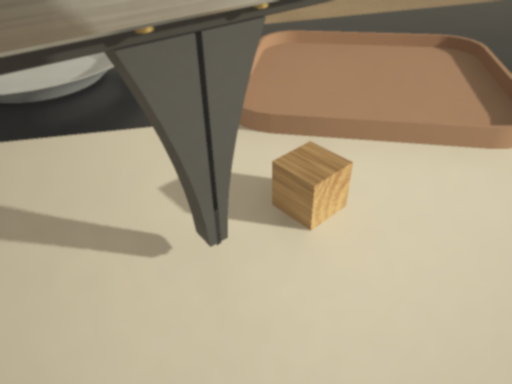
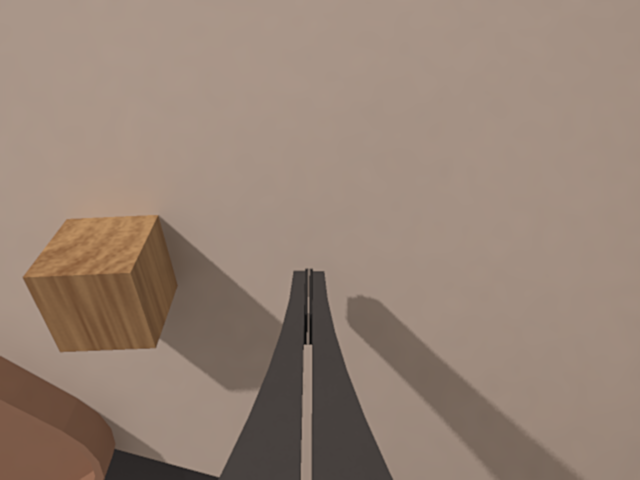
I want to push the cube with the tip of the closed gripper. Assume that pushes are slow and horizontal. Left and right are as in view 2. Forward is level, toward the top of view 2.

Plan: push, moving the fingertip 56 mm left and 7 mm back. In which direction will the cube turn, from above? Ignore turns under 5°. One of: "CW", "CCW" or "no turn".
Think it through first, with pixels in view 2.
The push goes from (308, 283) to (115, 304).
In view 2, it goes mostly left.
The center of mass is at (110, 282). Projected to the push's height, it's at (113, 276).
The push's line passes below the center of mass.
Pushing left, below the center of mass, turns it clockwise.
Answer: CW

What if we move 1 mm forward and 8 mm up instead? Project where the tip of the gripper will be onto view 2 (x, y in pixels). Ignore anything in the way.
(308, 299)

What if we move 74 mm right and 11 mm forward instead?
(583, 248)

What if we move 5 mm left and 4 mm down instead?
(292, 274)
